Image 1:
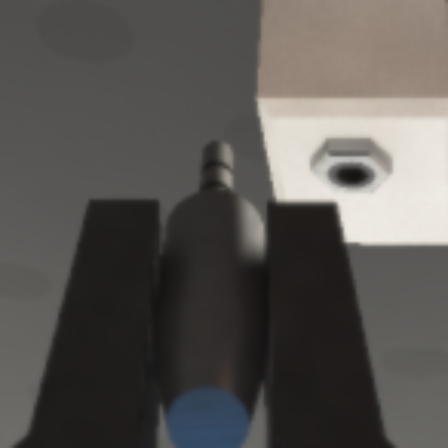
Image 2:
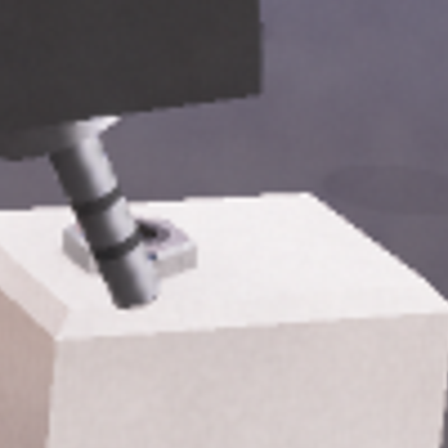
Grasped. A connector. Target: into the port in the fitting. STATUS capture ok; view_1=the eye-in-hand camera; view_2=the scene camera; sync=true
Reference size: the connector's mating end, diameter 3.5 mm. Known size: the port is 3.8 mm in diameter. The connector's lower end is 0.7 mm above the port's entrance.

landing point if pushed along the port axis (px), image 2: [139, 311]
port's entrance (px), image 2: [131, 232]
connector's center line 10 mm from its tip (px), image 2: [84, 173]
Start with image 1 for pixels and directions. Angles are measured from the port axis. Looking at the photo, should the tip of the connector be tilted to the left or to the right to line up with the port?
To the right.
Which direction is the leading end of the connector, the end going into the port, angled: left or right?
left
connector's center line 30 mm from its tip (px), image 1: [209, 365]
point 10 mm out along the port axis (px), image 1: [353, 264]
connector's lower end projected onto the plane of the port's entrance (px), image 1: [217, 146]
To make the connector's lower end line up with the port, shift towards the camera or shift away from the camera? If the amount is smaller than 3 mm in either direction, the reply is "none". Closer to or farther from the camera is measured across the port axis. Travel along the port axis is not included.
away
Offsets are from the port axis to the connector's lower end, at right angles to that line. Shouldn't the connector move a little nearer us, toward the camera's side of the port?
No
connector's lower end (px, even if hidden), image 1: [217, 152]
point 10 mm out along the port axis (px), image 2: [143, 97]
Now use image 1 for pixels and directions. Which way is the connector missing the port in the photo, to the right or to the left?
It's missing it to the left.
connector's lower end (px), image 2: [140, 301]
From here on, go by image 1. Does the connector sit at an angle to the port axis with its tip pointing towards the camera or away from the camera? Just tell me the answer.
away
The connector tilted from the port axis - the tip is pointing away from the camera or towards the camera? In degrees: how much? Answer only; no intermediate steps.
away, 27°
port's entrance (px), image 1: [351, 175]
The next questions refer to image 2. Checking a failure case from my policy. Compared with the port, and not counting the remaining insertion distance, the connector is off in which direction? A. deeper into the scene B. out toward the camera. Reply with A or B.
B
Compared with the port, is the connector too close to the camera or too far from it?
Too close
